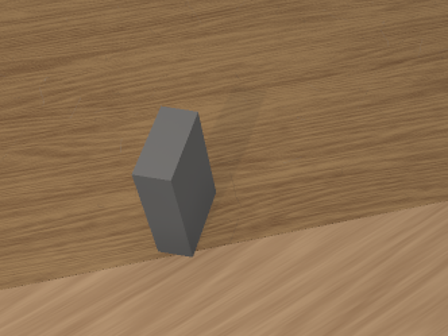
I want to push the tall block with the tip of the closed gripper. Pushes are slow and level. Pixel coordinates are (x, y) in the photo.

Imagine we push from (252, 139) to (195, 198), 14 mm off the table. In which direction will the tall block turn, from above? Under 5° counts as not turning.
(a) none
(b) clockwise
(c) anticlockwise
a
